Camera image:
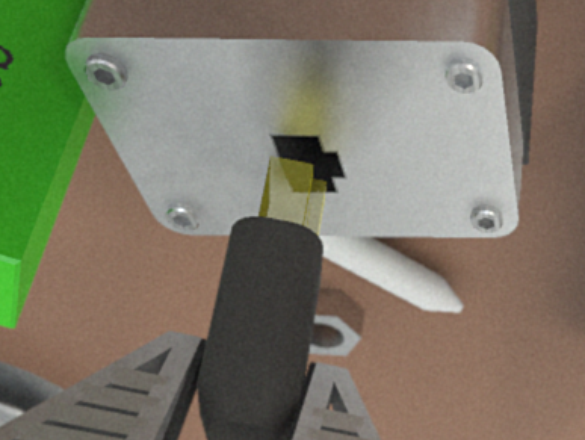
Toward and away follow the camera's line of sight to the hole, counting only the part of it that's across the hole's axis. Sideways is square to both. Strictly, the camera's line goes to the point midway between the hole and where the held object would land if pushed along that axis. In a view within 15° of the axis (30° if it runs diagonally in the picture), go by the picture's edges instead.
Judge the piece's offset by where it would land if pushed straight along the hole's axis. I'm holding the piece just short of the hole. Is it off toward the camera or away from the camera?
It's off away from the camera.
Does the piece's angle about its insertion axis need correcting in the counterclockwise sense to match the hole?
Yes.
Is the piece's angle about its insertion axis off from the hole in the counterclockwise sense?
No.
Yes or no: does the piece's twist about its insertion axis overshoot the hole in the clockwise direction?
Yes
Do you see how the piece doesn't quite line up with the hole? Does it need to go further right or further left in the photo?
It needs to go further right.
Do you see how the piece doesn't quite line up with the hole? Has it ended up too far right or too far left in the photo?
It's ended up too far left.
